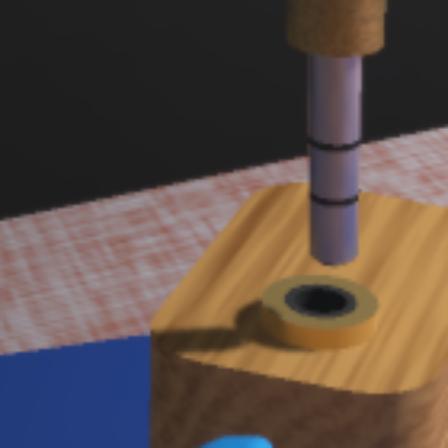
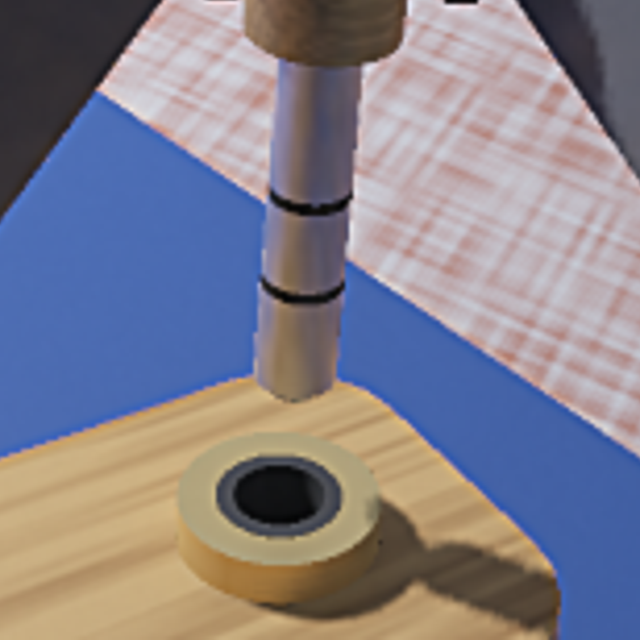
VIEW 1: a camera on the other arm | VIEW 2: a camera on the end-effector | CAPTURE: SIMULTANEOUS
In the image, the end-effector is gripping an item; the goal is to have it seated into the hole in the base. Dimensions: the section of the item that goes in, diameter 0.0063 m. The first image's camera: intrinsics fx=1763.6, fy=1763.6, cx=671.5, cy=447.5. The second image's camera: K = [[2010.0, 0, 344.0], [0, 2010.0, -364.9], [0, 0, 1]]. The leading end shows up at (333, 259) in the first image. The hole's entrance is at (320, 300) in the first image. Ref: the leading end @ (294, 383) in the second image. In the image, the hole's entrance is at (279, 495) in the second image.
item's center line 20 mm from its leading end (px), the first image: (334, 116)
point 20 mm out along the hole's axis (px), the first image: (329, 164)
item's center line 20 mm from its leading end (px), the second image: (313, 151)
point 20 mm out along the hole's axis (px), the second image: (288, 259)
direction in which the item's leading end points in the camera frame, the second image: [-0.08, 0.96, 0.27]
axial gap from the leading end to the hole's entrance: 0.0077 m
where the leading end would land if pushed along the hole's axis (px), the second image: (290, 472)
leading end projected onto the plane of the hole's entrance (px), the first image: (330, 310)
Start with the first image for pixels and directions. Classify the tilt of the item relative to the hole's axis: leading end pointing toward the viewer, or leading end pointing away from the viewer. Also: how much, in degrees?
0 deg
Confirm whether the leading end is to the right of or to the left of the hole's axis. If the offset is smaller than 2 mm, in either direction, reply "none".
none
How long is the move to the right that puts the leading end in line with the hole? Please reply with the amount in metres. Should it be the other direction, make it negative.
-0.0013
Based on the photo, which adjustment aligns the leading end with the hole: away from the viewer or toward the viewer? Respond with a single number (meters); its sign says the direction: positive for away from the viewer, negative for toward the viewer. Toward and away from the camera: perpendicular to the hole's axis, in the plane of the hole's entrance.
0.0026
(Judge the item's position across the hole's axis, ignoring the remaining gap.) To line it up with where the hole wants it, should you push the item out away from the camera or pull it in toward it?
Push out
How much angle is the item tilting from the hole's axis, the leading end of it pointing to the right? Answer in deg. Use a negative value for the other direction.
3
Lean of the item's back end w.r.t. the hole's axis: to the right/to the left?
left
